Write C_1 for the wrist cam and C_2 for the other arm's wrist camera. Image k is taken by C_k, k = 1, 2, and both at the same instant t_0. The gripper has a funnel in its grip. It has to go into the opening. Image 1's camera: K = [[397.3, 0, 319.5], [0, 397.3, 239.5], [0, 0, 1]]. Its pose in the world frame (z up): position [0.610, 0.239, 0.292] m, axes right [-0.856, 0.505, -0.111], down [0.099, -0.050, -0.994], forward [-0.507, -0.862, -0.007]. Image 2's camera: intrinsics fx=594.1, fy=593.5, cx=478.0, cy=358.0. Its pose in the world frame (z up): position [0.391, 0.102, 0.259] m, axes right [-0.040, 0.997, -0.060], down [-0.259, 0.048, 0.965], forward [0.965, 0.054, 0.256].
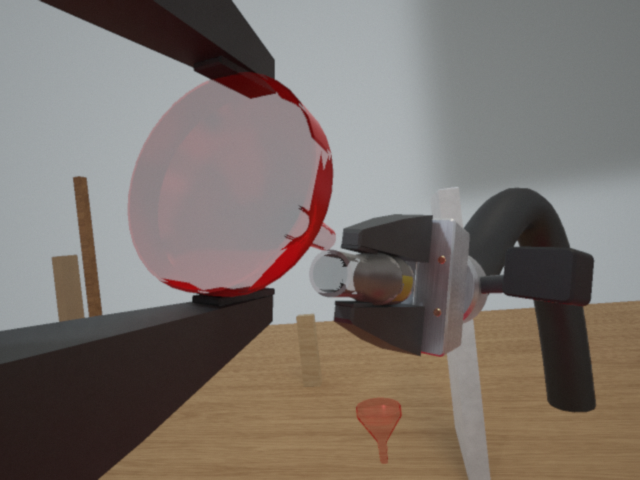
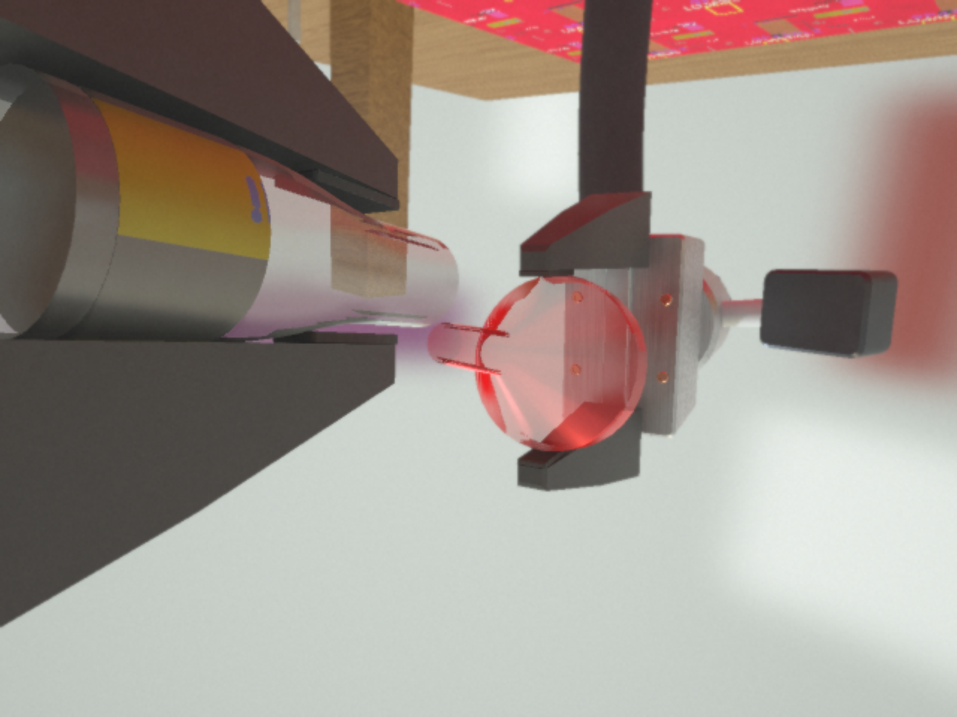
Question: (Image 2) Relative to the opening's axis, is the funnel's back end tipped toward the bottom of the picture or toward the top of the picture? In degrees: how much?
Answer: 5° down
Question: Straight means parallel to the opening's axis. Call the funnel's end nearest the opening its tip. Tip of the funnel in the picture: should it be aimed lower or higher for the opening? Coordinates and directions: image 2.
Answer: lower
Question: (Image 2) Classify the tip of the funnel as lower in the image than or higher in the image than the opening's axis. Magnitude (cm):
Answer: 1.34 cm lower
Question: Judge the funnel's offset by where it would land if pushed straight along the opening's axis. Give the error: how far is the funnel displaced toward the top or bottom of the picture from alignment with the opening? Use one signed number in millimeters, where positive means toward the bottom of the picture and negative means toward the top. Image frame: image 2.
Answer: +13.4 mm
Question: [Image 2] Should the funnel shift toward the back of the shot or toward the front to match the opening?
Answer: Toward the back
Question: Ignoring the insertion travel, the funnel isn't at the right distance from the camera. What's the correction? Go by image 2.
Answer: Move it farther from the camera.
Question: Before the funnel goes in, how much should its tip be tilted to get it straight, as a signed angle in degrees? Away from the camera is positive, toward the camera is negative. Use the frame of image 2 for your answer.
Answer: -4°
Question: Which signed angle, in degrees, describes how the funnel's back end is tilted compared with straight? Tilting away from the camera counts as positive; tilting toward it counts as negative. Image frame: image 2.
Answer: -4°
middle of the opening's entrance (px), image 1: (329, 273)
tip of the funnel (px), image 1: (324, 238)
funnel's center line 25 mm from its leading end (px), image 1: (296, 223)
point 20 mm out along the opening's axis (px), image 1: (305, 270)
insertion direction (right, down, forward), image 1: [0.48, 0.13, 0.87]
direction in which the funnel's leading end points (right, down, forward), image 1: [0.41, 0.21, 0.89]
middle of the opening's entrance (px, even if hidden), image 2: (419, 281)
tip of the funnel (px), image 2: (444, 342)
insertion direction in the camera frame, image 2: [-0.46, 0.01, -0.89]
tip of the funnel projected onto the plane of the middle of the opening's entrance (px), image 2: (422, 342)
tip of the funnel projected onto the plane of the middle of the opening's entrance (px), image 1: (335, 241)
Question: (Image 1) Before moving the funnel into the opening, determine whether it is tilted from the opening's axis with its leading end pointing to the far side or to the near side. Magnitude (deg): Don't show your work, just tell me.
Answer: 3° to the far side
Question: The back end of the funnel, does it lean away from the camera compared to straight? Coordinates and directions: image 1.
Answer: No
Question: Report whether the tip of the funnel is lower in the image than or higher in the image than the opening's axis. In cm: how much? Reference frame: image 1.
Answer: 1.36 cm higher
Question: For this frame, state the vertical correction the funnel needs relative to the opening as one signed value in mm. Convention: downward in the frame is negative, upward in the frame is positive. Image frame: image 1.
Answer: -13.6 mm
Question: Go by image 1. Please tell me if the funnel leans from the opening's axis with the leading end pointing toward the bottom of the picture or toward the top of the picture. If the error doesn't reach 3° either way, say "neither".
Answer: down
